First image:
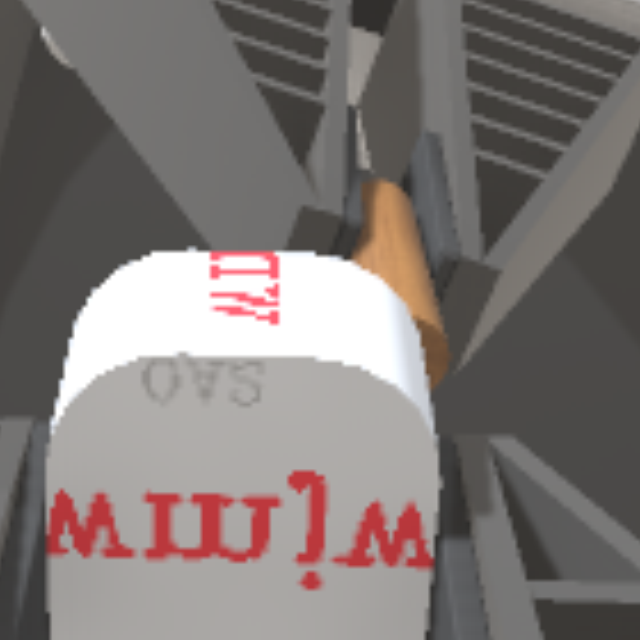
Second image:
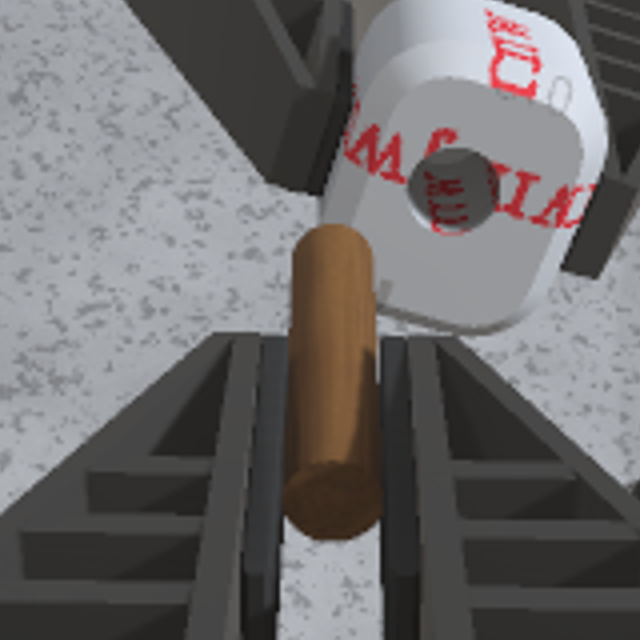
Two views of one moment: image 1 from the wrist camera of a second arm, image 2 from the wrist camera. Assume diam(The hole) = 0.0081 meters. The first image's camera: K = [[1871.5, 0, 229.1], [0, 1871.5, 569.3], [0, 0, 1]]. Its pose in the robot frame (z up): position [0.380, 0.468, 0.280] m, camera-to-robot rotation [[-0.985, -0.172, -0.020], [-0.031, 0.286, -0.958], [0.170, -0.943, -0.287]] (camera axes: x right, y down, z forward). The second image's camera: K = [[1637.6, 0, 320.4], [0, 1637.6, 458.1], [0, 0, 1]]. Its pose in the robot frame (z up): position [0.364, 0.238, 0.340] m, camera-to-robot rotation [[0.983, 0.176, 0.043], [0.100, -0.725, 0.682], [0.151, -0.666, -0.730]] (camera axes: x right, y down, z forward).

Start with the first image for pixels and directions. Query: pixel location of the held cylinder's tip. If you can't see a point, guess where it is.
(404, 358)
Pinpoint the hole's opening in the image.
(263, 417)
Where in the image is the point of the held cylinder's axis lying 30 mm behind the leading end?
(376, 221)
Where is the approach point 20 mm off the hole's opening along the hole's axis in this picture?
(264, 293)
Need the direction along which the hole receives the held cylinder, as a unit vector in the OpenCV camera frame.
[-0.02, 0.52, -0.85]
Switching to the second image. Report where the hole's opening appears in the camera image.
(453, 191)
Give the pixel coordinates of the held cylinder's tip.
(332, 260)
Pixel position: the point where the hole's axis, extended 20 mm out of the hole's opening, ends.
(469, 299)
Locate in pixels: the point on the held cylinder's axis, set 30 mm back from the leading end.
(333, 489)
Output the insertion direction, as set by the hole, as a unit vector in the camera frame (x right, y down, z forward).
[0.01, -0.54, 0.84]
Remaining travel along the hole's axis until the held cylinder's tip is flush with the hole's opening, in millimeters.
14.8 mm
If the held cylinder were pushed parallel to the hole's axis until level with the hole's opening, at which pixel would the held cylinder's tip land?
(333, 183)
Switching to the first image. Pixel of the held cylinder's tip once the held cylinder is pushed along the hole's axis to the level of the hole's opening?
(417, 456)
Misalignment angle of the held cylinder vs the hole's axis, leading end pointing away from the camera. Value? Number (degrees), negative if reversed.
-2
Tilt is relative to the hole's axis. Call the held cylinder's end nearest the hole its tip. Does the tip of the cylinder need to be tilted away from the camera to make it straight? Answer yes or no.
yes
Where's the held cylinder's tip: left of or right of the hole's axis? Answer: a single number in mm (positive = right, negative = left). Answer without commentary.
9.7
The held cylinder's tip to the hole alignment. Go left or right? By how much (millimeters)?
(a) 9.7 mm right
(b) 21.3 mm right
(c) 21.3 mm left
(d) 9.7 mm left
d
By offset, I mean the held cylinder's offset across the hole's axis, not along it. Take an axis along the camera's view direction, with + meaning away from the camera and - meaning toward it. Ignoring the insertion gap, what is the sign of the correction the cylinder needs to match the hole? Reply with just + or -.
-
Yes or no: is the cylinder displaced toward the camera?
No
